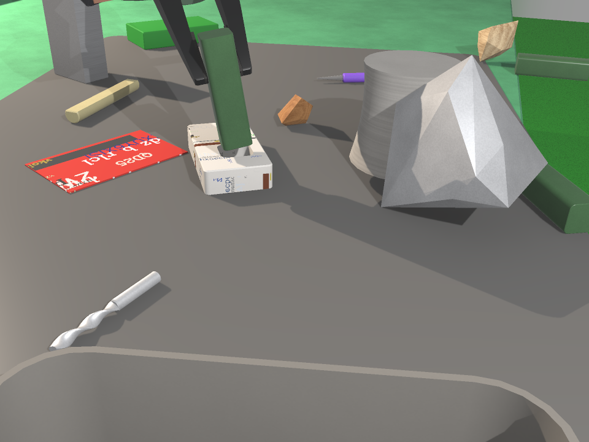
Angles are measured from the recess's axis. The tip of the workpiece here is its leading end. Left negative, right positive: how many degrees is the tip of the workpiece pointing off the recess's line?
9°
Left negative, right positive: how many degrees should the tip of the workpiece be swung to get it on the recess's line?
-9°
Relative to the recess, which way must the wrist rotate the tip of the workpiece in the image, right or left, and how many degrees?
Left, 9 degrees
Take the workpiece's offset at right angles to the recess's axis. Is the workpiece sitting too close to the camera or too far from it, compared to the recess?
Too close
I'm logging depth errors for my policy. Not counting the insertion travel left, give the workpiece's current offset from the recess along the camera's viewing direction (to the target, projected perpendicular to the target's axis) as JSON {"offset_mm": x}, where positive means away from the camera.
{"offset_mm": -5.2}
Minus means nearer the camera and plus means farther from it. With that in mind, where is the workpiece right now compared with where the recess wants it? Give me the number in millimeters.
-5.2 mm
